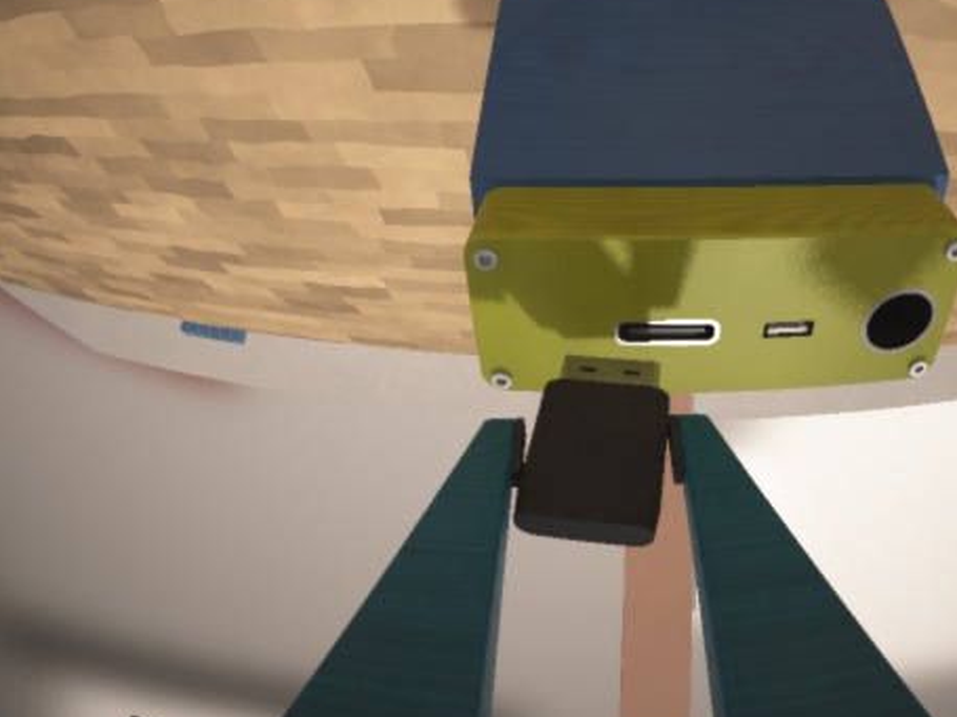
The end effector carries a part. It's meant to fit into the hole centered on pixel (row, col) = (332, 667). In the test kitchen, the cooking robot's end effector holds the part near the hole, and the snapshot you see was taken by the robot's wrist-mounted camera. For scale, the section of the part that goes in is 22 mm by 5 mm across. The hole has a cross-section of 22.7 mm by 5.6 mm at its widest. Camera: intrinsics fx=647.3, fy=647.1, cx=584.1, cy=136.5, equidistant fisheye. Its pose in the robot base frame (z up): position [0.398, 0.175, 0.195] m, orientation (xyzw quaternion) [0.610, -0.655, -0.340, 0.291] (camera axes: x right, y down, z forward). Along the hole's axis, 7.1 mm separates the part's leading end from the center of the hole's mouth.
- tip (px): [612, 364]
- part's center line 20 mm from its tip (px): [600, 434]
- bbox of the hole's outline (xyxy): [618, 323, 715, 342]
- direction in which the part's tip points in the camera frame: [0.15, -0.47, 0.87]
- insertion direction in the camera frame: [0.05, -0.39, 0.92]
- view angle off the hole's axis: 41°
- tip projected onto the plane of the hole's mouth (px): [612, 344]
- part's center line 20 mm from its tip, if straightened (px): [610, 430]
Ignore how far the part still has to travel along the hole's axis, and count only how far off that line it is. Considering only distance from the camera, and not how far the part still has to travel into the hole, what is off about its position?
It is too far from the camera
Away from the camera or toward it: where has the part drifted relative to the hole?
Away from it
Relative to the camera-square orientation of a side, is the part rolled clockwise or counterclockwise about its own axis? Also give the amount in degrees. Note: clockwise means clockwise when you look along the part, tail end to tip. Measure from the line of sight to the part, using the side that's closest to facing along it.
7° counterclockwise
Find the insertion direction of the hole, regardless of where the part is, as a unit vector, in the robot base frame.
[-0.50, 0.02, -0.87]
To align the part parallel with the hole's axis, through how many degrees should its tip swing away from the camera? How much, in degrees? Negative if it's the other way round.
5
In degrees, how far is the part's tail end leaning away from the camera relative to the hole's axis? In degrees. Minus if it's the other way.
5
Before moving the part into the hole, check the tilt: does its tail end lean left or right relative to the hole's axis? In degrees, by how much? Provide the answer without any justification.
6° left
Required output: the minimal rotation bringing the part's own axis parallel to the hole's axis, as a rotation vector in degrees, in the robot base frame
[5, 5, -3]
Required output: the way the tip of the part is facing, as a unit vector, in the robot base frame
[-0.42, -0.08, -0.90]
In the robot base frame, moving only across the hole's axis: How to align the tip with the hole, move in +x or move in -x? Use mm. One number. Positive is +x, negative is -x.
2.6
